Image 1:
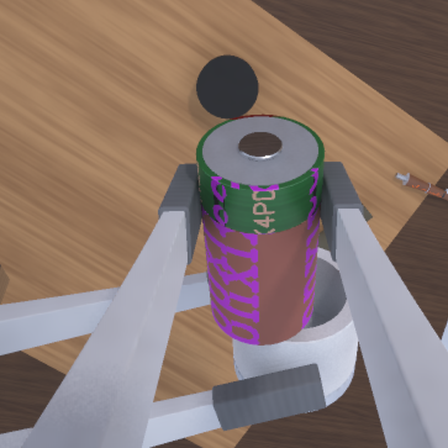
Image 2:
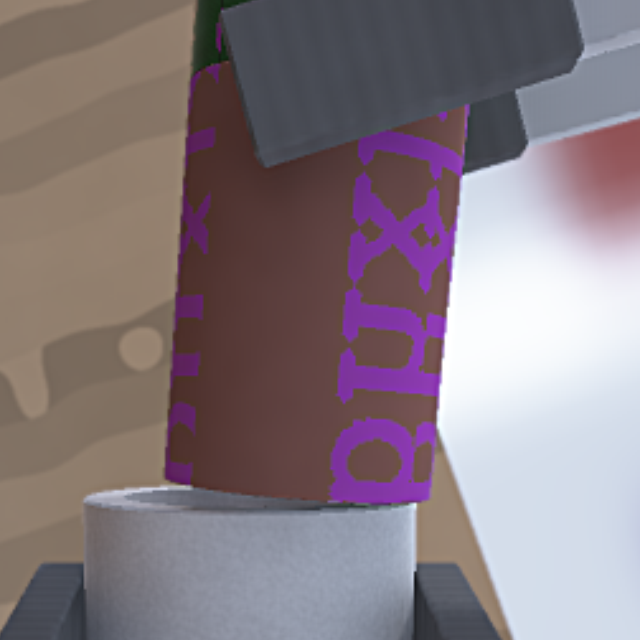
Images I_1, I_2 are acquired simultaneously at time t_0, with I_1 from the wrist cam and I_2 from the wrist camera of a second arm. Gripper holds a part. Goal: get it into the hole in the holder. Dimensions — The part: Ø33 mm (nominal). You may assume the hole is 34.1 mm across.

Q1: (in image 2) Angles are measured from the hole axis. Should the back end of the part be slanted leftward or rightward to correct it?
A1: It should be slanted leftward.
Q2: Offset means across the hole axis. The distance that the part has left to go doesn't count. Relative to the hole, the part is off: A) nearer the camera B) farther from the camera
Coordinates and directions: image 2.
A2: A
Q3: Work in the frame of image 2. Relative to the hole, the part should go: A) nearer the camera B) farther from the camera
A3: B
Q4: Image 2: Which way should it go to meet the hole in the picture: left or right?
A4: Left
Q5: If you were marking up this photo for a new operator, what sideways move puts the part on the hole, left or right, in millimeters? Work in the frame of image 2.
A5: Left, 6.0 mm
